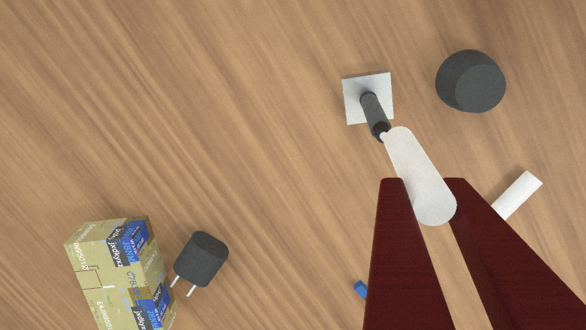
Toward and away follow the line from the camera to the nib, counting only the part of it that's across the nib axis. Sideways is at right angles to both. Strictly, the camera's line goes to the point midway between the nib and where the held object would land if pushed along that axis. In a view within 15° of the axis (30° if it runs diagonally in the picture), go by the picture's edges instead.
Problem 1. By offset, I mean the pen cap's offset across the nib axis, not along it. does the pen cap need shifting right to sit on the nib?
no
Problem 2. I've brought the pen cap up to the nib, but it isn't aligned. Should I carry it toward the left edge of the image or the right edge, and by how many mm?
The left edge, 4.5 mm
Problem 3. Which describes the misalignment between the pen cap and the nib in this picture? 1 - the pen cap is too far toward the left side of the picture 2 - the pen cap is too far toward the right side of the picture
2
